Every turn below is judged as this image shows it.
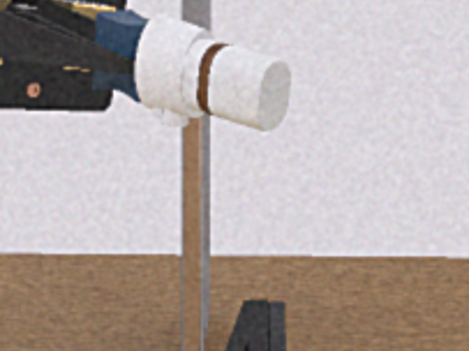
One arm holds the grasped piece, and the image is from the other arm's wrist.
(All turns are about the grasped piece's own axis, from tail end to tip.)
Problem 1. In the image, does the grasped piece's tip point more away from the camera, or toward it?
toward
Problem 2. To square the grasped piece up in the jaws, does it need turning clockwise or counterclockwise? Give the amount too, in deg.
7.8° clockwise
